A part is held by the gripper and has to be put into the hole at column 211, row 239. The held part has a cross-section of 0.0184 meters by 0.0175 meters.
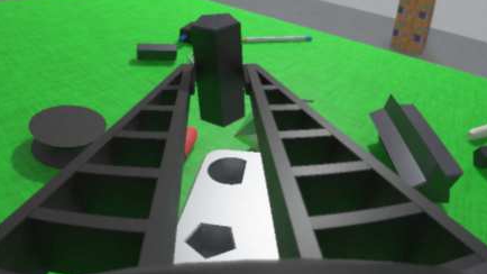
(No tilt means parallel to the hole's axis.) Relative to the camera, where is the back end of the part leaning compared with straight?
Toward the camera
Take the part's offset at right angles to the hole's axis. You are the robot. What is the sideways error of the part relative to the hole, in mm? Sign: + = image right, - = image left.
+4.3 mm
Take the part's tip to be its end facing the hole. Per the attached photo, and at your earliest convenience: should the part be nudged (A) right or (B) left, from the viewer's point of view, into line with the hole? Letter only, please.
B
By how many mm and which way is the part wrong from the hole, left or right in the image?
4.3 mm right
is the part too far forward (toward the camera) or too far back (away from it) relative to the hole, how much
too far back, 20.4 mm
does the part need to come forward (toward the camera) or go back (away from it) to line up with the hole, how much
forward, 20.4 mm
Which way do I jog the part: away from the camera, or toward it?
toward
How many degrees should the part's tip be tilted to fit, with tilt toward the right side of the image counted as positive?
-4°
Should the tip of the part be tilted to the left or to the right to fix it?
The tip should be tilted to the left.
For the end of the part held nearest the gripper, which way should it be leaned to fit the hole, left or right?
right
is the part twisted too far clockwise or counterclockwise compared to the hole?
counterclockwise
